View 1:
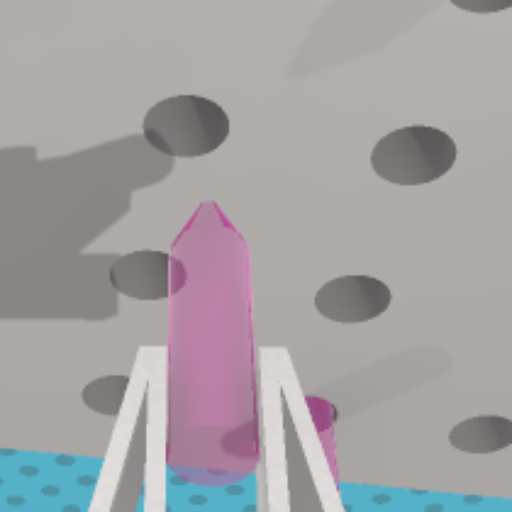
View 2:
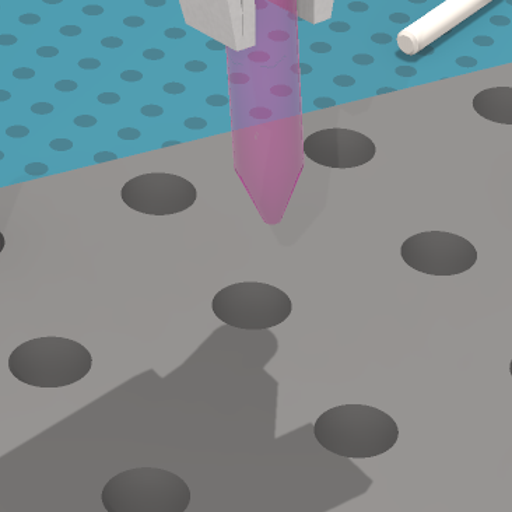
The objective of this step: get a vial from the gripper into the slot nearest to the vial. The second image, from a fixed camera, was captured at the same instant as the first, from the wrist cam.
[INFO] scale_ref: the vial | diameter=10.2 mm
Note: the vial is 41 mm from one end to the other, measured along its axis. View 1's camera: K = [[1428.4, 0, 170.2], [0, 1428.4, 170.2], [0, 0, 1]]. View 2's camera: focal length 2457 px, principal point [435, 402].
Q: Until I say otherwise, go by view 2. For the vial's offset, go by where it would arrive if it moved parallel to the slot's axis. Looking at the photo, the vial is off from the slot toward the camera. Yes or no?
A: No
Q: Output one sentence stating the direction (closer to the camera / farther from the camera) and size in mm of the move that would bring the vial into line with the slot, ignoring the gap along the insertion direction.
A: Move it 1.4 mm closer to the camera.
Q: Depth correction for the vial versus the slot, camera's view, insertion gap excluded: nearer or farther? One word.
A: nearer
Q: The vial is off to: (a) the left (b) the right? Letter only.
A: b
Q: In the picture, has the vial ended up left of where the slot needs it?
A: No
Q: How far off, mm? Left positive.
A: -2.6 mm
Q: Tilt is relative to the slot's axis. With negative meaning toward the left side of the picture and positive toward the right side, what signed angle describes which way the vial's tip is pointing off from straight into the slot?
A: +5°
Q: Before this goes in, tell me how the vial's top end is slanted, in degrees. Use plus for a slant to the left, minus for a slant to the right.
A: +5°
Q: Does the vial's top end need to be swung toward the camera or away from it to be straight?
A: The top end needs to be swung toward the camera.
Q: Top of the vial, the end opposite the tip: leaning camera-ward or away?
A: Away
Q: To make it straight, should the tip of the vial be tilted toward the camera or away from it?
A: The tip should be tilted 6° away from the camera.
